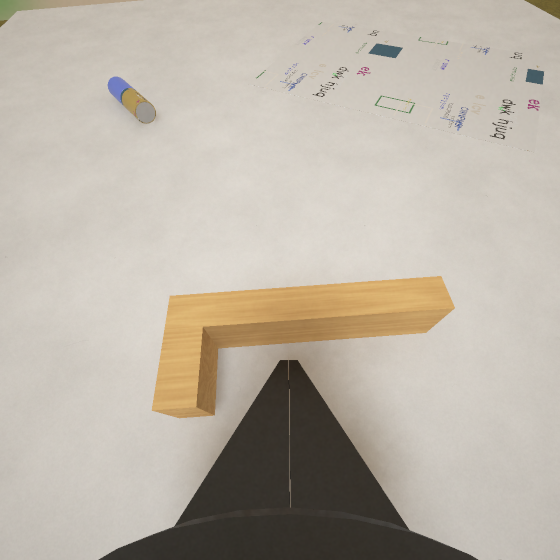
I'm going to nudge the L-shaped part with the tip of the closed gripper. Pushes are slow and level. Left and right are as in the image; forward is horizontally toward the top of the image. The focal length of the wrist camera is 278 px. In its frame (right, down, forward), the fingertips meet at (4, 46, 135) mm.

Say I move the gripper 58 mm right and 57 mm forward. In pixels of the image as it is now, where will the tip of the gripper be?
(386, 273)

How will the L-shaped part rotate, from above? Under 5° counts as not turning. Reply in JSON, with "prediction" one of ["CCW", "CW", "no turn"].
{"prediction": "CCW"}
